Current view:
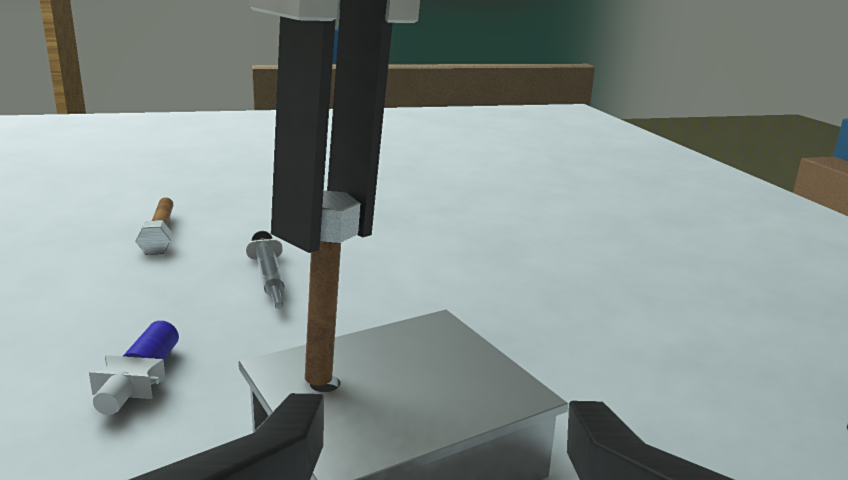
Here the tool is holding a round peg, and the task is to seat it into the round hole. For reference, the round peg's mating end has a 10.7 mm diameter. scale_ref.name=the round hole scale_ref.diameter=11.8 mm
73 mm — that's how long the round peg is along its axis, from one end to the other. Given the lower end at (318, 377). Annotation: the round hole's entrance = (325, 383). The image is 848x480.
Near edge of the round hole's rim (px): (325, 392)
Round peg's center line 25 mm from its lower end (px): (321, 320)
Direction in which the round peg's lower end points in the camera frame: [-0.10, 0.92, 0.37]
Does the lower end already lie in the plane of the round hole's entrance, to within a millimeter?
Yes
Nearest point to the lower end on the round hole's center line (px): (325, 381)
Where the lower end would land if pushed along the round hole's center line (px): (318, 379)
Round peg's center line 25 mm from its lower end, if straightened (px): (317, 320)
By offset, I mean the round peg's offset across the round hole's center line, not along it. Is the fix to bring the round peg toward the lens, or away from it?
Toward the lens, 3 mm.
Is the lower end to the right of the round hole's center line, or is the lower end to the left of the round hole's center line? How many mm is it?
3 mm left
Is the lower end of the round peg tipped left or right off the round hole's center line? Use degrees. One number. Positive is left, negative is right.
4
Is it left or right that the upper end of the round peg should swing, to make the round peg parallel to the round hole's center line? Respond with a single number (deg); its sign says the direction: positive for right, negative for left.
-4
